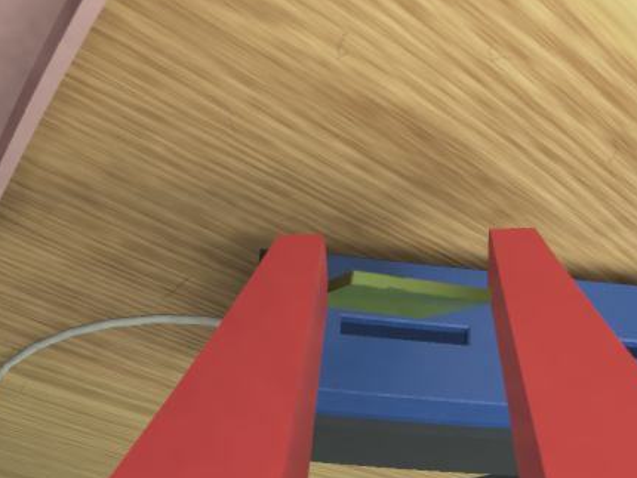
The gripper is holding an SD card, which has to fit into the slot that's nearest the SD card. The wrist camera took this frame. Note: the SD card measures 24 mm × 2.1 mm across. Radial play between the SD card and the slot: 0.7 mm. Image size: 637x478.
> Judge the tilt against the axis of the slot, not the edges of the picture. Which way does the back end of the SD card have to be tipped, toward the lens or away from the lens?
Away from the lens
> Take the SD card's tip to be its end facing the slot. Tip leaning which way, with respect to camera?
Away from the camera.
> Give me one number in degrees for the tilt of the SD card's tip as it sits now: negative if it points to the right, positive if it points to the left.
+16.8°
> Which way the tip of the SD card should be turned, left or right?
It should be turned to the right.
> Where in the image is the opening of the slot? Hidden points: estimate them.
[405, 329]
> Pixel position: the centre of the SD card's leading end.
[361, 306]
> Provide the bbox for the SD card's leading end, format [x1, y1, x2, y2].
[299, 292, 420, 318]
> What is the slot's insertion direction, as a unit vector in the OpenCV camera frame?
[-0.15, 0.49, 0.86]
